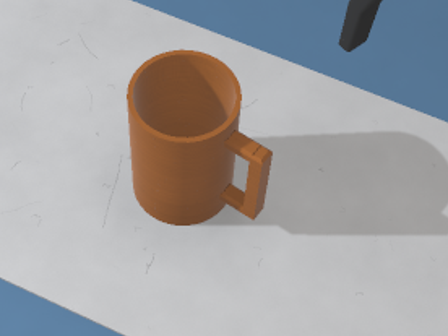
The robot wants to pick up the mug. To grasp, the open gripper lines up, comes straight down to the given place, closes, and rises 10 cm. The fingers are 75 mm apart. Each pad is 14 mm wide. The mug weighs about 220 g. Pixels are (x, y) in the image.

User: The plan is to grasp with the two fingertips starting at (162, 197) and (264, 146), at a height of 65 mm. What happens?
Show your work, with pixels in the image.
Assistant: Way in: clear.
The fingers overlap it by 38 mm from their tips.
Width at the pads: 38 mm
Once gripped, the pads press on it head-on.
Weight: about 220 g
Center of mass: (191, 151), 27 mm horizontally from the middle of where it's gripped
The pads can hold that.
Answer: It's held firmly, and lifts cleanly.
